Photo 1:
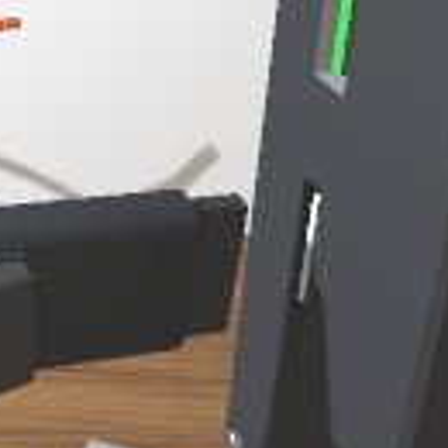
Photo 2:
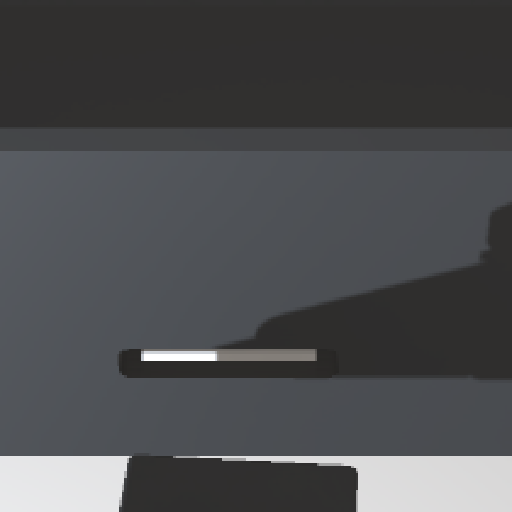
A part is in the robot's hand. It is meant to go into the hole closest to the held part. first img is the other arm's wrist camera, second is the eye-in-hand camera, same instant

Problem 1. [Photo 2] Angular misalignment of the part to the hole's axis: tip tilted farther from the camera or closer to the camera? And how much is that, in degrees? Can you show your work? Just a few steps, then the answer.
If it were straight, the part would be seen about 58° from end-on
It's seen about 59° from end-on
Its back end leans 59 - 58 = 1° farther from the camera, so its tip points closer to the camera
So: 1° closer

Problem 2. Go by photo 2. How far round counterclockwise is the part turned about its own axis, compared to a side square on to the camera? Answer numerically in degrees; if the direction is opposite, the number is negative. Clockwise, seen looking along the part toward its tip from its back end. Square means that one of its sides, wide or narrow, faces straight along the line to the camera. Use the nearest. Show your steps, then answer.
Across its tip, its midline runs from [129, 465] to [357, 477]
Square to the camera, that would run from [128, 460] to [357, 481]
So it's rolled about 4° counterclockwise
So: +4

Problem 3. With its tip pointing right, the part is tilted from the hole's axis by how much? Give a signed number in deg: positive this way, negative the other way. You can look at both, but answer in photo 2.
+3

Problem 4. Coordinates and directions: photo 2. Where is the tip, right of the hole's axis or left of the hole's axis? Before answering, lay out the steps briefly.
Tip at [242, 471], hole at [228, 363]
Gap along the axis ≈ 10.1 mm
Pushed straight in, it lands at [246, 377]
Its miss has a component of 17.9 px right
Scale that way ≈ 10.23 px/mm
Offset = 17.9 / 10.23 = 1.7 mm
So: right
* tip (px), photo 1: [231, 264]
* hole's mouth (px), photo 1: [303, 250]
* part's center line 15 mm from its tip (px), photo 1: [133, 276]
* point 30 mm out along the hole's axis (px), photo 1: [107, 286]
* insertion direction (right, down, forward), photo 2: [0.00, -0.59, 0.81]
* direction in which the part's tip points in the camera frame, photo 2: [0.06, -0.60, 0.80]
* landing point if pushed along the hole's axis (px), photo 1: [294, 252]
